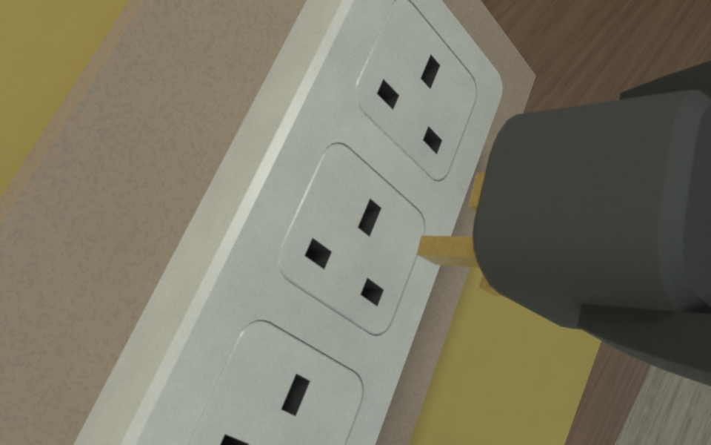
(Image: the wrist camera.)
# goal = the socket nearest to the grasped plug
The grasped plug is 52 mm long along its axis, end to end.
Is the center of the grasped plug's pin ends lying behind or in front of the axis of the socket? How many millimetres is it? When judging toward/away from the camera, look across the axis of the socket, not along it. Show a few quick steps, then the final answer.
Tip at (468, 225), socket at (359, 241)
Gap along the axis ≈ 40.5 mm
Pushed straight in, it lands at (342, 224)
Its miss has a component of 17.6 px toward the viewer
Scale that way ≈ 2.79 px/mm
Offset = 17.6 / 2.79 = 6.3 mm
=> In front, 6.3 mm

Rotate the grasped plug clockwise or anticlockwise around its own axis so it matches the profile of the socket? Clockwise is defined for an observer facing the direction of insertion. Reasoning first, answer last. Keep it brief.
Across its tip, its midline runs from (456, 276) to (479, 176)
Matched to the socket, that would run from (451, 273) to (484, 180)
So it's rolled about 9° anticlockwise
=> Clockwise
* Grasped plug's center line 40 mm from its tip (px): (658, 226)
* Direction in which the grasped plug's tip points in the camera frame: [-0.69, 0.00, 0.73]
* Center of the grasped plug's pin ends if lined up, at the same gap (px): (485, 245)
